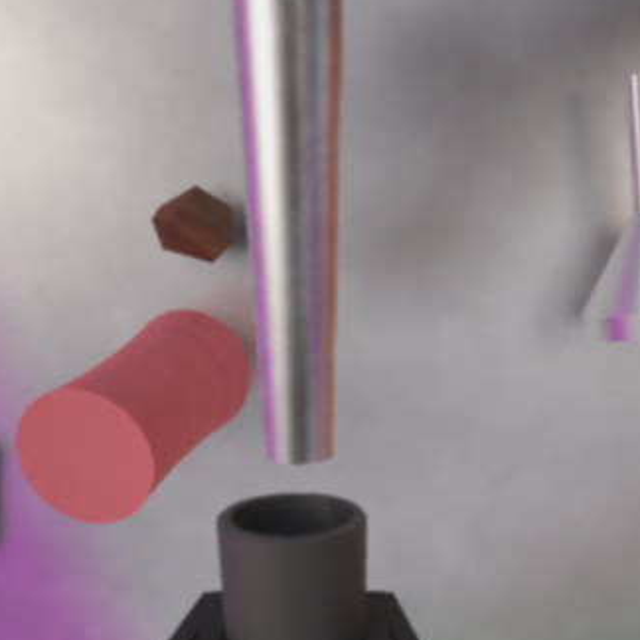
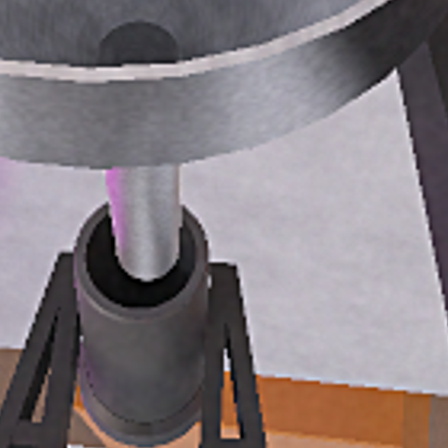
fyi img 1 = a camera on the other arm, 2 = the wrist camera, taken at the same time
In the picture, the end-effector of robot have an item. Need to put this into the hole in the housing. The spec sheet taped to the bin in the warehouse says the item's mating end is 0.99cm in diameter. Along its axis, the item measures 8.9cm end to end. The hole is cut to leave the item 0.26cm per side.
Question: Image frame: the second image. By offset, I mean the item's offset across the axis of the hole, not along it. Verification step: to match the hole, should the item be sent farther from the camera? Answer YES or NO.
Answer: YES
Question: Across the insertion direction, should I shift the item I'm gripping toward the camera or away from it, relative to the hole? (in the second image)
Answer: I should shift it away from the camera.
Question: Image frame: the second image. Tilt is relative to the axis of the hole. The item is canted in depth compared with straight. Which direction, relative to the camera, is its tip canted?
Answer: Away from the camera
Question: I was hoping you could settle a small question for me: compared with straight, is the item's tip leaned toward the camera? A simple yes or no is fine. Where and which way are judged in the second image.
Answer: No
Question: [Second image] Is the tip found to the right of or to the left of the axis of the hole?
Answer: Right
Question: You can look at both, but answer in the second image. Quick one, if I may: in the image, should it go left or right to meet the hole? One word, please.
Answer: left
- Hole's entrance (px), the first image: [292, 514]
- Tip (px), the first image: [300, 452]
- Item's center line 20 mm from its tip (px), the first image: [294, 258]
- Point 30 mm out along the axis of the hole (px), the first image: [282, 244]
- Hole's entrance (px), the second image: [141, 253]
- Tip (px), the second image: [147, 248]
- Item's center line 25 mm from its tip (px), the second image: [143, 157]
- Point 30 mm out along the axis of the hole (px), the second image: [135, 128]
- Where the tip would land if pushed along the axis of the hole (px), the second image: [149, 280]
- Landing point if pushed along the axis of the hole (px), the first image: [302, 524]
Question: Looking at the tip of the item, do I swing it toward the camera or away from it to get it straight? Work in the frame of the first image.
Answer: Toward
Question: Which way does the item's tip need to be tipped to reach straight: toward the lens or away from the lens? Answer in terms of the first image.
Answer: Toward the lens, by 5°.
